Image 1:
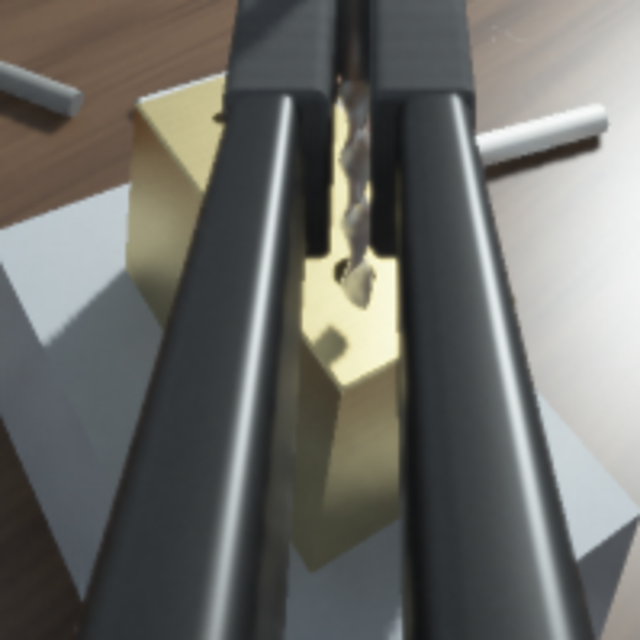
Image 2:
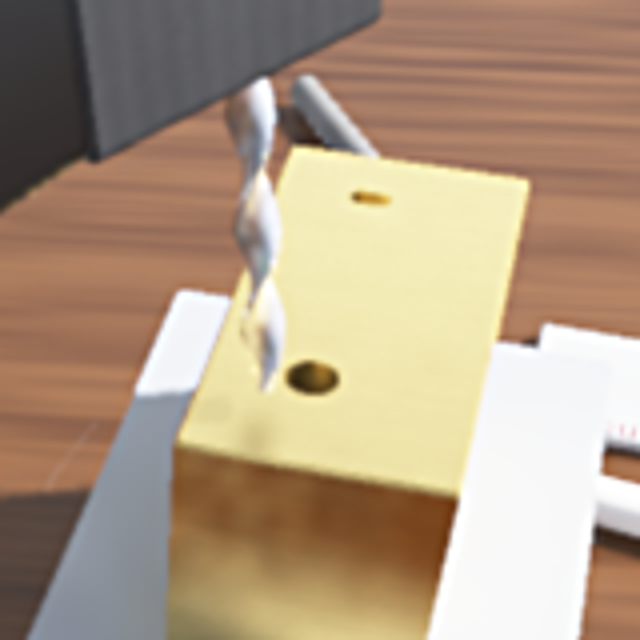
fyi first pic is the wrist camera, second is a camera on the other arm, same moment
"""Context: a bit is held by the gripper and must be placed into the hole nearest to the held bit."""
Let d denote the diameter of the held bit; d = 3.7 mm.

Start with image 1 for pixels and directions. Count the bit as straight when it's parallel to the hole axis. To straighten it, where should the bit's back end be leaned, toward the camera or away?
It should be leaned away from the camera.
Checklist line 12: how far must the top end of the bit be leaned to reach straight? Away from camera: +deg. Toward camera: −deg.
4°
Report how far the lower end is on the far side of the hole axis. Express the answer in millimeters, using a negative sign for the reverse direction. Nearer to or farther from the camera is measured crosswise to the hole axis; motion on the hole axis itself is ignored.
-5.8
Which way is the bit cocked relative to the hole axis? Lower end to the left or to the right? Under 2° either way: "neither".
Right
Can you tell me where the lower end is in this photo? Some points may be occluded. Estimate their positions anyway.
(356, 298)
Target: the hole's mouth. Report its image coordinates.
(354, 274)
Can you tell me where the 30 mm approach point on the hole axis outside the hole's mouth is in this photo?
(388, 64)
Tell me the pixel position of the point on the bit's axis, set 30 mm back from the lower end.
(354, 90)
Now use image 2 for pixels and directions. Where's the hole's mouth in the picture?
(311, 378)
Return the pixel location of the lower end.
(265, 380)
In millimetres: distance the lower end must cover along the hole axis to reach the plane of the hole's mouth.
2.5 mm
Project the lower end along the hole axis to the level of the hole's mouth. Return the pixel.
(263, 404)
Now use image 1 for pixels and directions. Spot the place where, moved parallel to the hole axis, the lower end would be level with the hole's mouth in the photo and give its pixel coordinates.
(353, 315)
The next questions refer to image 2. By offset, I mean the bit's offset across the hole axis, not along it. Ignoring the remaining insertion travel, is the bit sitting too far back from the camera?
No.
